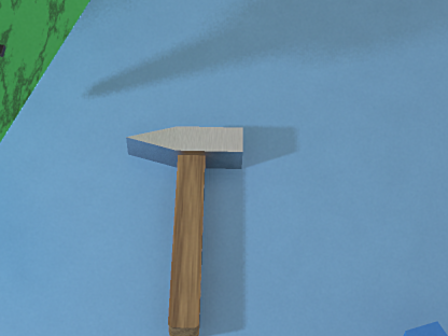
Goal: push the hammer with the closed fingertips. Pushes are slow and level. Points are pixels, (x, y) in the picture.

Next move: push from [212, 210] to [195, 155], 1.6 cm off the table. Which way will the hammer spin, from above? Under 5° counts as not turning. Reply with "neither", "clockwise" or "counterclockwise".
clockwise
